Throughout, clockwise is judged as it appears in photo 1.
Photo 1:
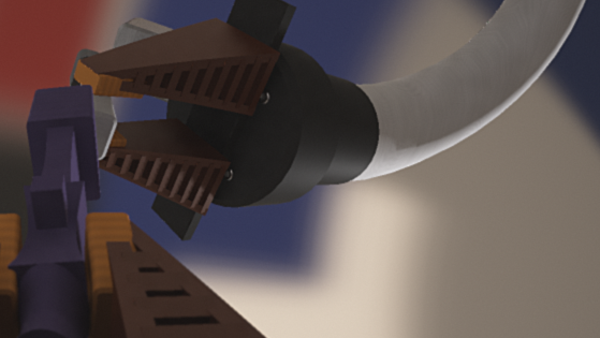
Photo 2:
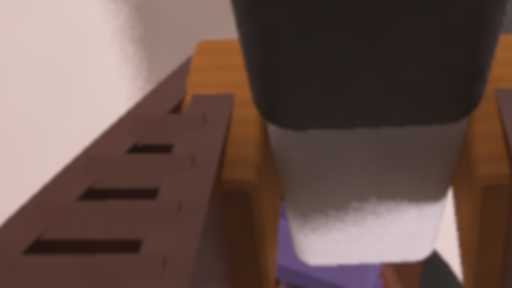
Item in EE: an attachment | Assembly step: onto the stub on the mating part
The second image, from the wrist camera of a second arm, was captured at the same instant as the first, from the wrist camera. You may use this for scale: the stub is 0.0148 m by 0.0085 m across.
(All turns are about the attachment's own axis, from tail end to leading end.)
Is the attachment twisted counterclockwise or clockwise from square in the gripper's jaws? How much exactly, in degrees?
7° counterclockwise
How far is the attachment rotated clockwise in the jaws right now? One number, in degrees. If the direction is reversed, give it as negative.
-7
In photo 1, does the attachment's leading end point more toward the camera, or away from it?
Away
